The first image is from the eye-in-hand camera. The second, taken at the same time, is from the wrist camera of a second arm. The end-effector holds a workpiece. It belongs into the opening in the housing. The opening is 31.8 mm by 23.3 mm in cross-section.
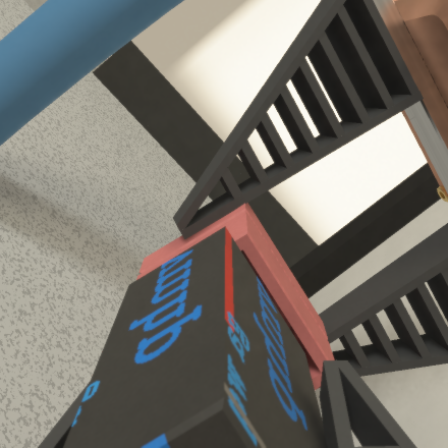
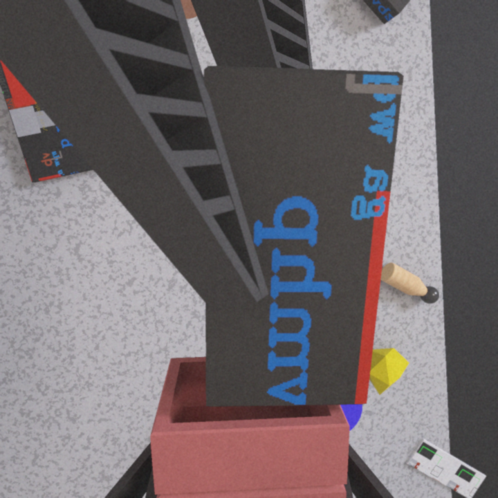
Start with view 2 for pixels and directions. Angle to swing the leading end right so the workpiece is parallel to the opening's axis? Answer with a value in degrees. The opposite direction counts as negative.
2.0
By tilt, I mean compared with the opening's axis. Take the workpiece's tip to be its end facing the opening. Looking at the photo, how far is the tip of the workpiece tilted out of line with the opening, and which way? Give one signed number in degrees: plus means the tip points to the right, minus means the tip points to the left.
-2.0°
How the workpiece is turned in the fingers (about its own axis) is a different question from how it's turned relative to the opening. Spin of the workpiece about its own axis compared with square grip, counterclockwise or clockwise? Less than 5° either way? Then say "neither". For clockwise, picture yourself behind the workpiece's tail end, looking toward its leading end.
counterclockwise
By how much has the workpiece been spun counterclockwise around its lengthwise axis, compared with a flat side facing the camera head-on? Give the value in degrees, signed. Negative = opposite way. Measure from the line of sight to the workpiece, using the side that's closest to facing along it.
8.6
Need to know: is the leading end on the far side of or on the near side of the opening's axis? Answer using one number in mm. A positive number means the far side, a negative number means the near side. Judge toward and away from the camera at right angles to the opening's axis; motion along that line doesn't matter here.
0.3
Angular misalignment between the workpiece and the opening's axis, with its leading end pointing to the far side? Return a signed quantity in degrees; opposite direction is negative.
1.4
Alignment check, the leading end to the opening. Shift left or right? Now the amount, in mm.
left, 7.2 mm
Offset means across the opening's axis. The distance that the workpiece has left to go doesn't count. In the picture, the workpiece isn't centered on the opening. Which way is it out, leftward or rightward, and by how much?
Rightward, 7.2 mm
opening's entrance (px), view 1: [235, 340]
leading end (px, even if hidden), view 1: [217, 318]
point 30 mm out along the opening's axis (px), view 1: [236, 439]
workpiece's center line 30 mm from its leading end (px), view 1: [215, 405]
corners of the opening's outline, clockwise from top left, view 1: [146, 307], [243, 249], [321, 373], [227, 428]
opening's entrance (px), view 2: [247, 386]
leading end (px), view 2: [279, 375]
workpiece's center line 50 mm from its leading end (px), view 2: [291, 139]
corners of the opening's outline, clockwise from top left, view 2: [180, 362], [308, 357], [331, 416], [167, 423]
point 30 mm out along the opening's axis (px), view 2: [245, 254]
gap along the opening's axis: 2.5 mm
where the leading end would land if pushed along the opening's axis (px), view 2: [279, 385]
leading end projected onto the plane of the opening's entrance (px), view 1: [218, 312]
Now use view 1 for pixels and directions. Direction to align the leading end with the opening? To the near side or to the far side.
far side
